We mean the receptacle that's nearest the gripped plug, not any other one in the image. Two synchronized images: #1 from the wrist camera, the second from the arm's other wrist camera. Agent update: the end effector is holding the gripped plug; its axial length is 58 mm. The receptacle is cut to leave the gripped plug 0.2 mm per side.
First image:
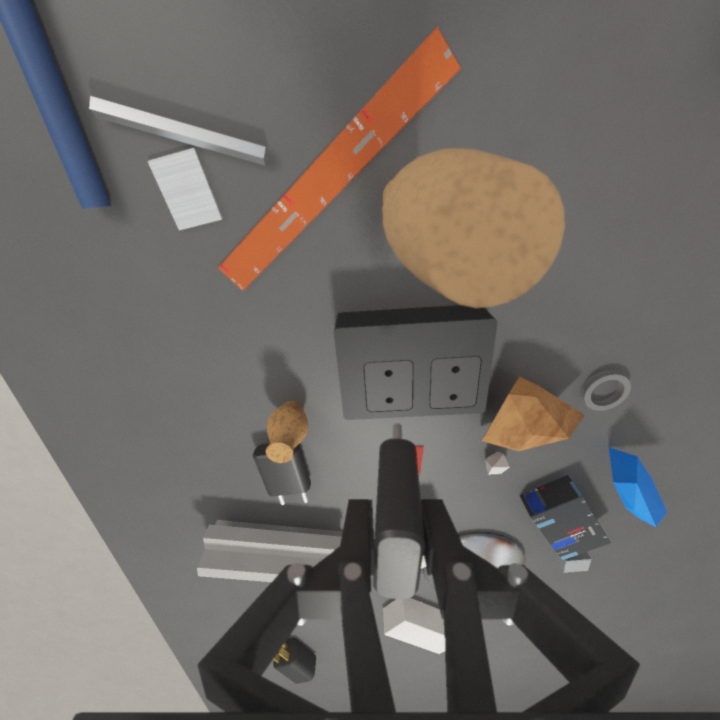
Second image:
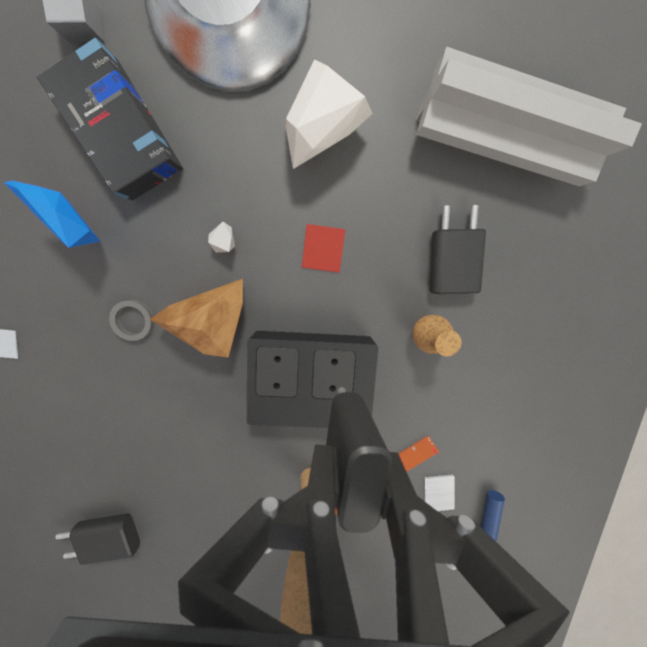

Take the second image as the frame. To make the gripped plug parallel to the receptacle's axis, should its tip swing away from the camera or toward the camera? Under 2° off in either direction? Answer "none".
away
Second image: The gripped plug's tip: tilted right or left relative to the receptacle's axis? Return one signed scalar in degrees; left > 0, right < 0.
+4
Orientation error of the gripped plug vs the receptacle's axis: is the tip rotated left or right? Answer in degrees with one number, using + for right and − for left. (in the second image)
-4
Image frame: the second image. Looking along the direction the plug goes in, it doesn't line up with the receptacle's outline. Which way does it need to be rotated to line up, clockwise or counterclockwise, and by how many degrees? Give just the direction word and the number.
counterclockwise 4
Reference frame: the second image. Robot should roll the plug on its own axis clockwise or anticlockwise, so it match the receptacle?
anticlockwise
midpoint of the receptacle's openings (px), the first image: [389, 387]
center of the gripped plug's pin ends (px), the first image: [396, 442]
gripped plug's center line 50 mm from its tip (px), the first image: [397, 545]
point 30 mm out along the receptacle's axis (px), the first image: [393, 419]
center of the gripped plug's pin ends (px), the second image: [338, 407]
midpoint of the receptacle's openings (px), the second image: [333, 375]
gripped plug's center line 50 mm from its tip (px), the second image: [360, 476]
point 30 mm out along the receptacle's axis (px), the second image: [336, 394]
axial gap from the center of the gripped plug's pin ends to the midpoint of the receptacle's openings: 4.6 cm
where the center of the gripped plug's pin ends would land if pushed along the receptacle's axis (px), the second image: [333, 375]
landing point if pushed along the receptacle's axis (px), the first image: [389, 387]
